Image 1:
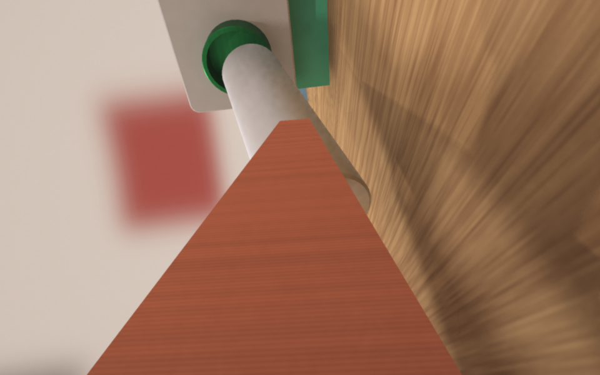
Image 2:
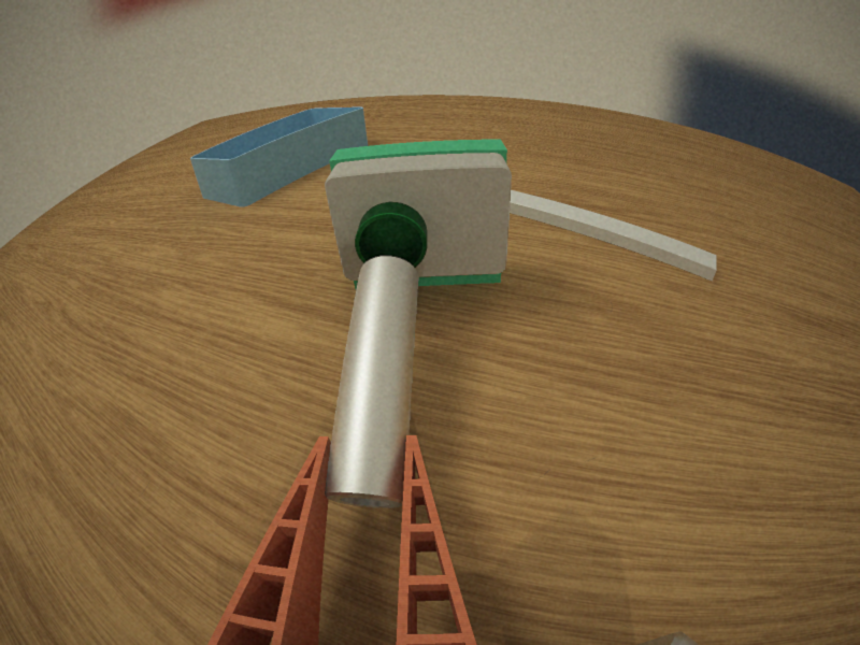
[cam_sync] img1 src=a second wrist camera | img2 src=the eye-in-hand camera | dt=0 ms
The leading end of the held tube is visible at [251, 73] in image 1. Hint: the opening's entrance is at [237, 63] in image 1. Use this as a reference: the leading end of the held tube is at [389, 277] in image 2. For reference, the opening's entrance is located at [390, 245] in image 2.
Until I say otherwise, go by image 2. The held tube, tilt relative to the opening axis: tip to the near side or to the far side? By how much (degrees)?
12.4° to the near side
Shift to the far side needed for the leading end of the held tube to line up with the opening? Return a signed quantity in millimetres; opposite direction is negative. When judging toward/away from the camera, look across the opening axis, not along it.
-7
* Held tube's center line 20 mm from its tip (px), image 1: [261, 92]
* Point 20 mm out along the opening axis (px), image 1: [234, 79]
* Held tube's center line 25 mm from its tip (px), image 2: [383, 323]
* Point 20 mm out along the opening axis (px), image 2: [386, 270]
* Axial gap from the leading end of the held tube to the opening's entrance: 15 mm
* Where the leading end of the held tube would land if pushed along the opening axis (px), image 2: [391, 258]
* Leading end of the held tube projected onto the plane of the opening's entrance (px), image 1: [252, 62]
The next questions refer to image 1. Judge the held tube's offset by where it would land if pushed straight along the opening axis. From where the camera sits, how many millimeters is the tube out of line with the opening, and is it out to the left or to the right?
7 mm, to the right
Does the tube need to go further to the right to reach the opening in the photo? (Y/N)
N
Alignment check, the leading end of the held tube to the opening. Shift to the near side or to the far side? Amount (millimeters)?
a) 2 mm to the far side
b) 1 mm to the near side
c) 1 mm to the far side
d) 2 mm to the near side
a
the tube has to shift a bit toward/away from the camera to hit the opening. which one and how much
away, 2 mm
